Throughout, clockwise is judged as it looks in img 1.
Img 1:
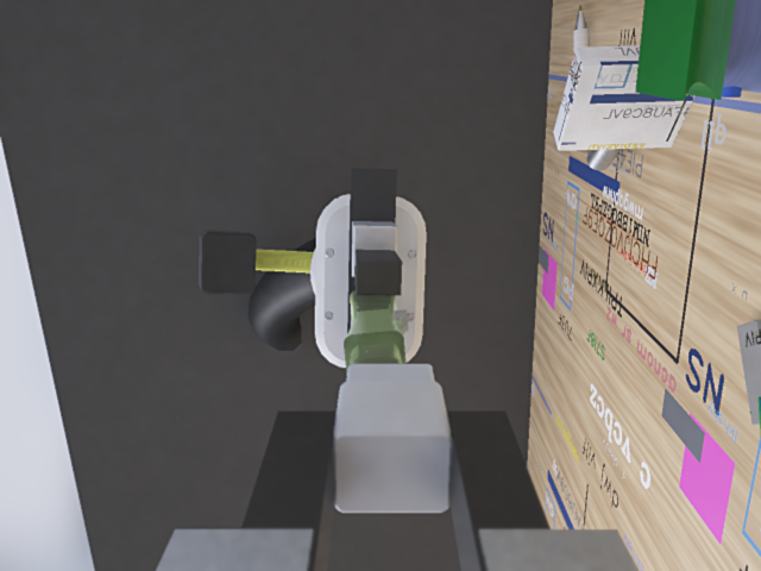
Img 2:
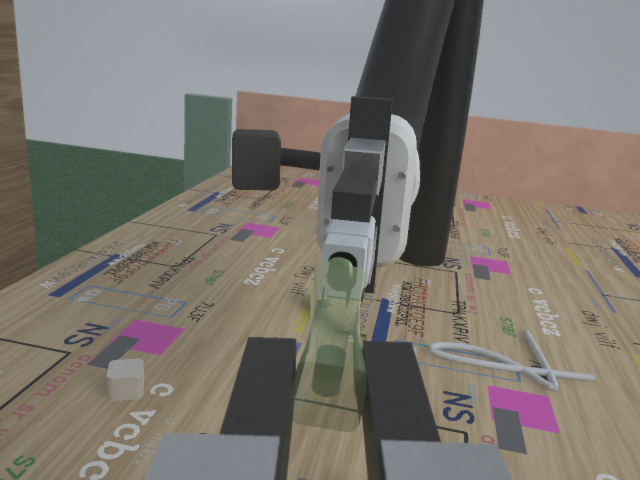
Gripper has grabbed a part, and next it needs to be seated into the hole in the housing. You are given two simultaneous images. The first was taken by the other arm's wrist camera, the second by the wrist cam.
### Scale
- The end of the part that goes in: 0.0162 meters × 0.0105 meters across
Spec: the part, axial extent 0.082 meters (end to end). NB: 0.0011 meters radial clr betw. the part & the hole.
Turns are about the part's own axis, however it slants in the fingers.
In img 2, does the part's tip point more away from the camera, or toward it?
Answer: away

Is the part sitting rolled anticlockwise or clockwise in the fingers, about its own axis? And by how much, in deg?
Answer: anticlockwise, 7°
